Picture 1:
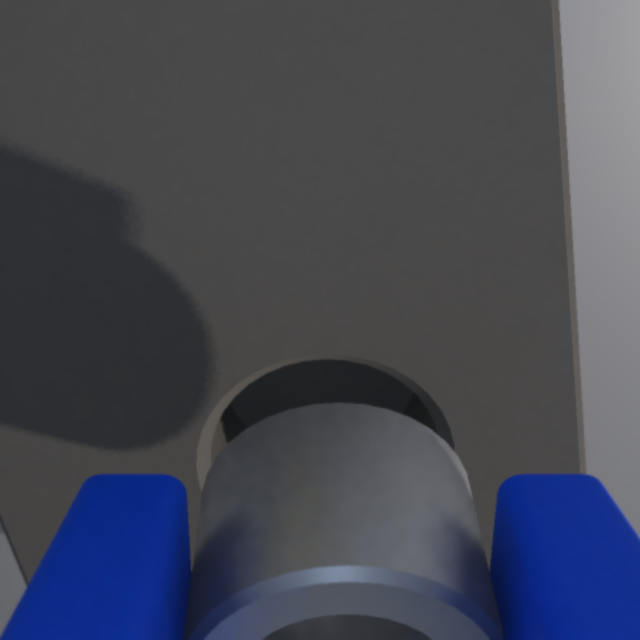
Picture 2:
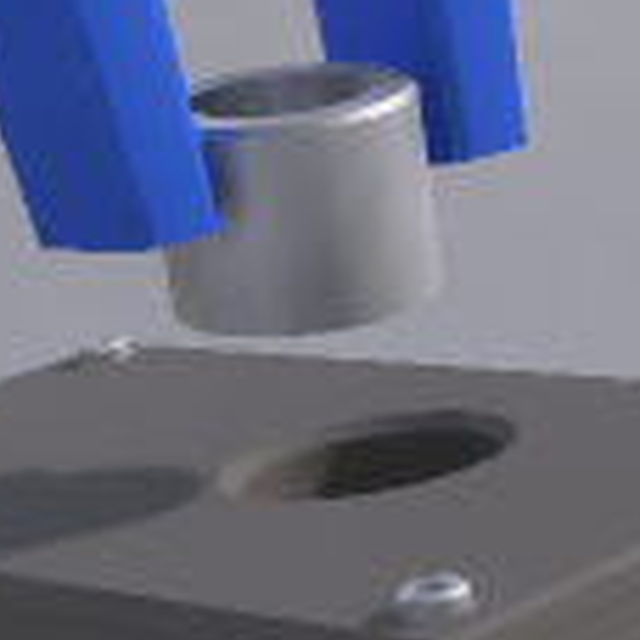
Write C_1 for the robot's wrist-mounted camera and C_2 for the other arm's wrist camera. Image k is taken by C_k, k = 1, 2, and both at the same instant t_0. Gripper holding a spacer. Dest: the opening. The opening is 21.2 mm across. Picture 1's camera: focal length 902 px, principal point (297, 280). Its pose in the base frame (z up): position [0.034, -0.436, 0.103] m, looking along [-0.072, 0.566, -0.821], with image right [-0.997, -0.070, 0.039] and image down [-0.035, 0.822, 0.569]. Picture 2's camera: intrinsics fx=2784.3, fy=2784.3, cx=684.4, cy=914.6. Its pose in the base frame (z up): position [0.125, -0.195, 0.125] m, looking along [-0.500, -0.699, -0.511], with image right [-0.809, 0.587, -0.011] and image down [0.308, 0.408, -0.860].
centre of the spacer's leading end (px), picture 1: (336, 507)
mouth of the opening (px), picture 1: (325, 466)
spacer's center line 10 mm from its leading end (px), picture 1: (341, 616)
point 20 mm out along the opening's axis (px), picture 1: (336, 637)
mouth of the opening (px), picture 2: (369, 454)
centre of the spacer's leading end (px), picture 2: (307, 294)
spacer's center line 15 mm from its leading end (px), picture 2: (278, 98)
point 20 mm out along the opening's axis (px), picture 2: (319, 194)
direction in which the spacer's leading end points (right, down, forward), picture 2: [0.08, 0.87, 0.49]
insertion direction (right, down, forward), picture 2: [0.14, 0.90, 0.41]
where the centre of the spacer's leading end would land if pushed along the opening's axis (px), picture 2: (337, 445)
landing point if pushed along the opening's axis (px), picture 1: (329, 419)
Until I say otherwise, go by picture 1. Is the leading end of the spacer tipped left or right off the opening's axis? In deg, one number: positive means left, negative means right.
-1
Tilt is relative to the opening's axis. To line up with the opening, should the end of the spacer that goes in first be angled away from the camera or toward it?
away
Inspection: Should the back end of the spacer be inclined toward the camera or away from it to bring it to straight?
The back end should be inclined 6° toward the camera.
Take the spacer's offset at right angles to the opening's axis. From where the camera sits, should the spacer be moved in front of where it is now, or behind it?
behind
